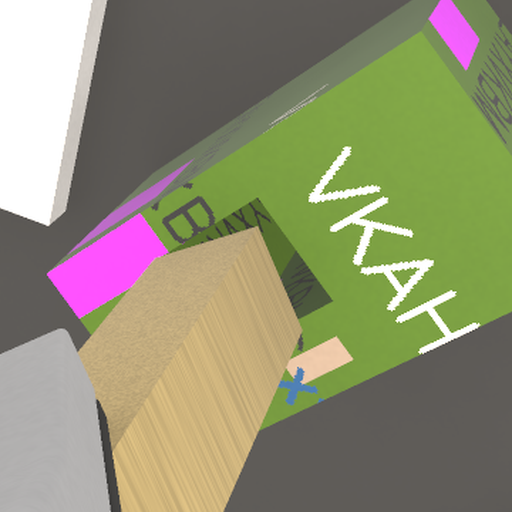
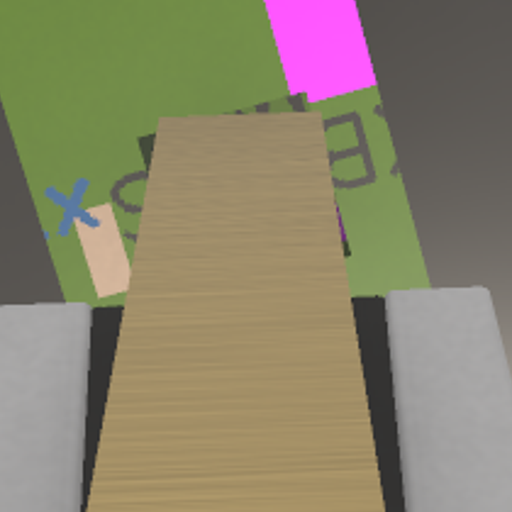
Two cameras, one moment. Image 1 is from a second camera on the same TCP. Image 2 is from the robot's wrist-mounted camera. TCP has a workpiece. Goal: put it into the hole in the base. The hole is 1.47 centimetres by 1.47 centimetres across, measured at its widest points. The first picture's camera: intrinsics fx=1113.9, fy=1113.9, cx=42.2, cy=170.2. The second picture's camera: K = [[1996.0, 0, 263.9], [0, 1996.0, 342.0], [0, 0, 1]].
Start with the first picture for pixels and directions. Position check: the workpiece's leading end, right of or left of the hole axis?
left
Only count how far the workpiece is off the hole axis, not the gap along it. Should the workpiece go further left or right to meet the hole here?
right
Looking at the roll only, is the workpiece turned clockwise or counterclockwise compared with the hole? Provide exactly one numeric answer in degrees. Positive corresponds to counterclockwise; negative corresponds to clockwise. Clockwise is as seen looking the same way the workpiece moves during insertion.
-14
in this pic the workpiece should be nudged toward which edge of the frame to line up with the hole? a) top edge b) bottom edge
a
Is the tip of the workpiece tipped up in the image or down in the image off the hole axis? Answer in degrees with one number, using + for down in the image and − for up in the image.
2
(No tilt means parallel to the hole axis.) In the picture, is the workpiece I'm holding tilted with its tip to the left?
Yes
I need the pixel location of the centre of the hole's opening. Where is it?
(245, 278)
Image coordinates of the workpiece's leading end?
(227, 293)
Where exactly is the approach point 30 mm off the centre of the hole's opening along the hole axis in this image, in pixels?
(160, 404)
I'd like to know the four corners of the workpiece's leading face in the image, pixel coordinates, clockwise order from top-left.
(154, 258), (257, 226), (302, 330), (198, 357)
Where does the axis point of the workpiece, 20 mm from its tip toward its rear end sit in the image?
(178, 372)
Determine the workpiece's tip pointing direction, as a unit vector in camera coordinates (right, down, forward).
[0.39, -0.30, 0.87]
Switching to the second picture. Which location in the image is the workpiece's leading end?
(243, 192)
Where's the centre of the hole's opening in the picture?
(245, 197)
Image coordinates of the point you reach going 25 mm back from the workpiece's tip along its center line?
(242, 283)
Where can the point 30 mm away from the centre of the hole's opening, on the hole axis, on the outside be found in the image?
(240, 289)
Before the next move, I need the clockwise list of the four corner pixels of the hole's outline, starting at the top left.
(136, 138), (305, 90), (351, 255), (186, 300)
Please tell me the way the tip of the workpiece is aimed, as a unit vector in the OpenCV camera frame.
[-0.01, -0.33, 0.94]
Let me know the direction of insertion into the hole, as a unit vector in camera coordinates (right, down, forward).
[0.00, -0.29, 0.96]
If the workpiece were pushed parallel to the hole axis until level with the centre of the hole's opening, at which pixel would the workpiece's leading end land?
(243, 183)
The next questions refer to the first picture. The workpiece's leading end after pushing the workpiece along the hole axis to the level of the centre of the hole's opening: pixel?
(236, 280)
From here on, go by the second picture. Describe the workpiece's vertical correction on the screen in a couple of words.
Move it down
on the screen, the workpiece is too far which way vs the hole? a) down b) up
b
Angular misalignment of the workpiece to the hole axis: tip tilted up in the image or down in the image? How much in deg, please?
3° up
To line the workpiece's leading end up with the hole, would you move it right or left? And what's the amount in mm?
0.1 mm right
